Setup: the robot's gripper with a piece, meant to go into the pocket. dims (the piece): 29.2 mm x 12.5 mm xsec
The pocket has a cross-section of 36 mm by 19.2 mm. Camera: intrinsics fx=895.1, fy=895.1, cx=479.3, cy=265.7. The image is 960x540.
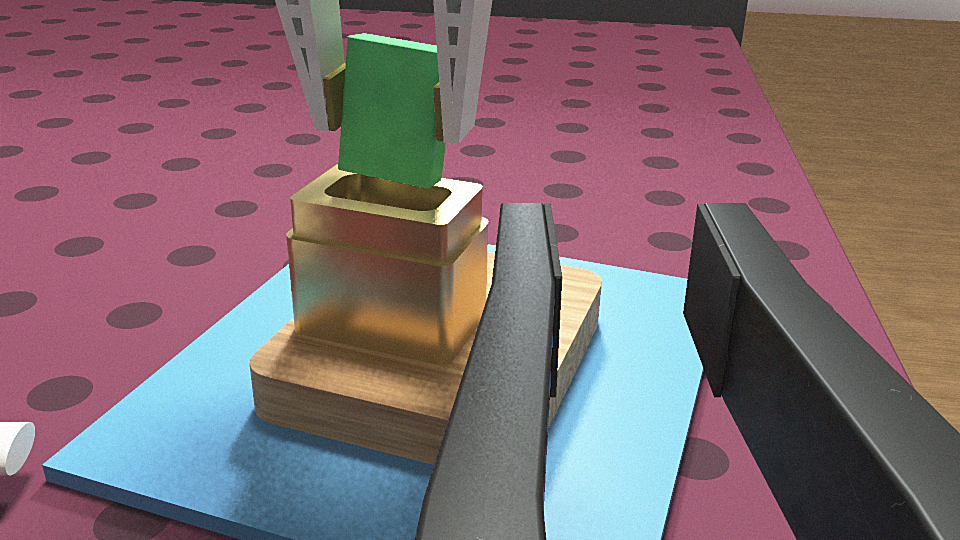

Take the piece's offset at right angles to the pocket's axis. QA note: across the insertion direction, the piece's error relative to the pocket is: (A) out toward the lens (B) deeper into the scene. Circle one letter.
B
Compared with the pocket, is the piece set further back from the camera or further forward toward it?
Further back
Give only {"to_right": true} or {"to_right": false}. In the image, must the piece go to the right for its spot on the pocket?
{"to_right": false}
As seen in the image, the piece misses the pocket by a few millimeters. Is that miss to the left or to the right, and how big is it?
To the right, 0.6 mm
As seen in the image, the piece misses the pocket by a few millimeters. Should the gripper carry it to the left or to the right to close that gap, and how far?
To the left, 0.6 mm
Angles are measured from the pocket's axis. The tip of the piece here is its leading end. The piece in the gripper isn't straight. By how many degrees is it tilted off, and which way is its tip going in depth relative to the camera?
6°, tip toward the camera
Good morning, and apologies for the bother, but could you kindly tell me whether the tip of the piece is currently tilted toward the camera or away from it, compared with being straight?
Toward
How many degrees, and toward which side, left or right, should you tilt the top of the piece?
7 degrees, left
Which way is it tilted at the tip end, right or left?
left
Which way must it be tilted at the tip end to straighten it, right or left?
right
